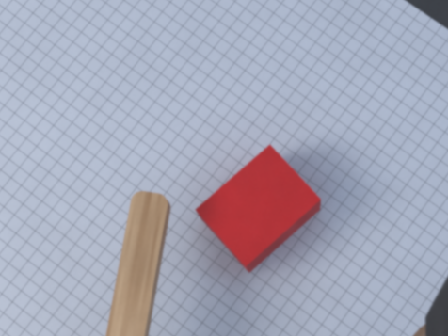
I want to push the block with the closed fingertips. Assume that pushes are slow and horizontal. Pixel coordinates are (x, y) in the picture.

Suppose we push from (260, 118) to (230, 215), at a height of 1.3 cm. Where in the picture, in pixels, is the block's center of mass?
(259, 209)

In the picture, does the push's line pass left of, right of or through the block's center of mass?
Left of it

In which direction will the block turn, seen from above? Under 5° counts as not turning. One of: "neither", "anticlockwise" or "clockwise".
anticlockwise
